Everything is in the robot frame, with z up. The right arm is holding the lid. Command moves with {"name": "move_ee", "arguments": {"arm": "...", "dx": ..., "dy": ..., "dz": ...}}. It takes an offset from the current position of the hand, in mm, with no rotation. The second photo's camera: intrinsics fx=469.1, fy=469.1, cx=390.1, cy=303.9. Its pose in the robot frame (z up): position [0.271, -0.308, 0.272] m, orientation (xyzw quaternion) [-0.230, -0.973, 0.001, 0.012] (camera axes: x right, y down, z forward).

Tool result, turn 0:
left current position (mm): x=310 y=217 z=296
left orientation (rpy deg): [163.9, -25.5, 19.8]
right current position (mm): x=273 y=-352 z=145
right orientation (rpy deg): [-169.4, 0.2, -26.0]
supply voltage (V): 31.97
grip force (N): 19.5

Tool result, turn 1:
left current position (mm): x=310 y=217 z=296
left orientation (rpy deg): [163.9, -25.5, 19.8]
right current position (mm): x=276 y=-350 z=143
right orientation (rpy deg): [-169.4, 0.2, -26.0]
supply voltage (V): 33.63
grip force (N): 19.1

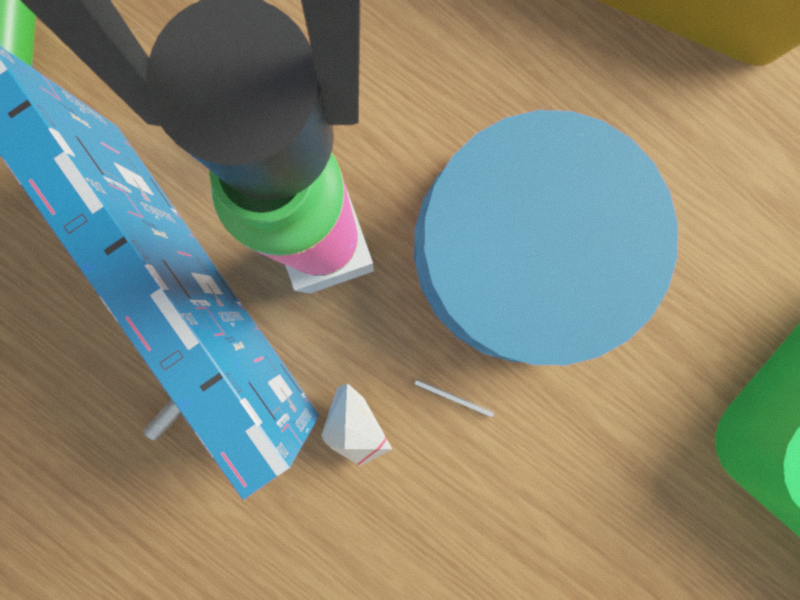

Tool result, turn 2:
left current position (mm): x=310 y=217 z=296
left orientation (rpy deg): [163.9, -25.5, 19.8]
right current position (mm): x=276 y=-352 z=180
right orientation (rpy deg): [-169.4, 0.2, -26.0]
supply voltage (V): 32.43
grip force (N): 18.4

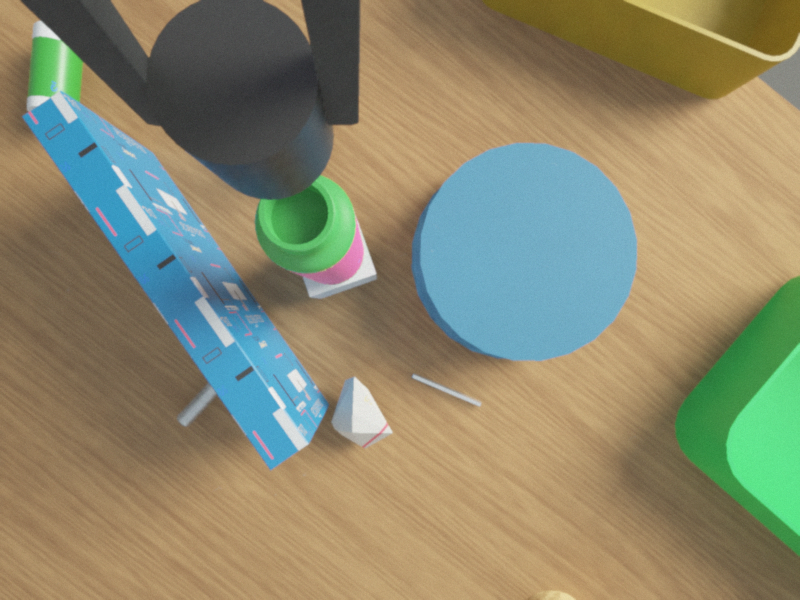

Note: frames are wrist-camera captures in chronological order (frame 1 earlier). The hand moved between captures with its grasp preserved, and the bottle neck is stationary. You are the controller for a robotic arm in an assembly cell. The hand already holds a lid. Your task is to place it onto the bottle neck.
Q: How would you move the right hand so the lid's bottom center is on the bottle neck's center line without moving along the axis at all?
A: {"name": "move_ee", "arguments": {"arm": "right", "dx": 5, "dy": 8, "dz": 0}}
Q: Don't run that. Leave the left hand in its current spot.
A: {"name": "move_ee", "arguments": {"arm": "left", "dx": 0, "dy": 0, "dz": 0}}
